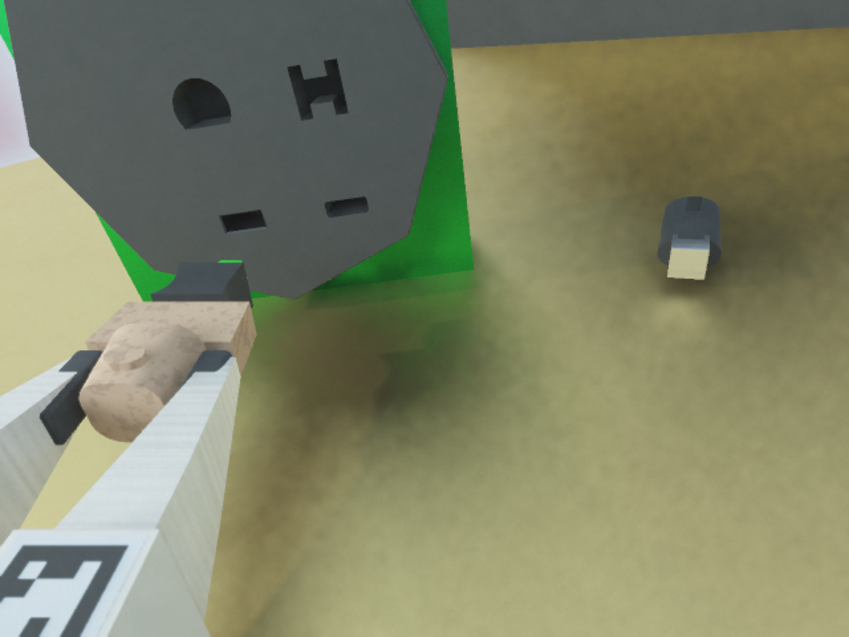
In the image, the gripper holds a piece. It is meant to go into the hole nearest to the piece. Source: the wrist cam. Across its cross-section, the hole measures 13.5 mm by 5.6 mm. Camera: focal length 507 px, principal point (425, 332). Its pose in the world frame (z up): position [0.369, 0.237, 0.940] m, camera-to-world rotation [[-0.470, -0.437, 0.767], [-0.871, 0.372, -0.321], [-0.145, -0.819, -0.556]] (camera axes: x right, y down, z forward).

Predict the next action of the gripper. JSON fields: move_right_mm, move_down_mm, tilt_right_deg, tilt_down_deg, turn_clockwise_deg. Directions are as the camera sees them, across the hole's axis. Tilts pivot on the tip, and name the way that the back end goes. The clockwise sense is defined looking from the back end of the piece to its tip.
{"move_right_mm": -0.9, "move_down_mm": -5.8, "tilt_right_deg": 0, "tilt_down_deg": 0, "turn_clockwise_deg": -8}
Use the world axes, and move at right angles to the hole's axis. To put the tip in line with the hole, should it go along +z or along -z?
+z
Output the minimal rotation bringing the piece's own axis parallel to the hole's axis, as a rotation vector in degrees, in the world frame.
[0, 0, 0]
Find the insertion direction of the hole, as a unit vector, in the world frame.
[0.88, -0.48, 0.00]
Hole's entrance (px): (243, 222)
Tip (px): (232, 263)
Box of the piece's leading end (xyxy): [221, 260, 242, 266]
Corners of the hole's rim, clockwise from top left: (220, 216), (260, 211), (265, 227), (226, 232)
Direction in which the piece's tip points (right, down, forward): [0.00, -0.56, 0.83]
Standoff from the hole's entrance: 18.6 mm
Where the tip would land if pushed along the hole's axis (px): (249, 238)
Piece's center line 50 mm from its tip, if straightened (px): (161, 364)
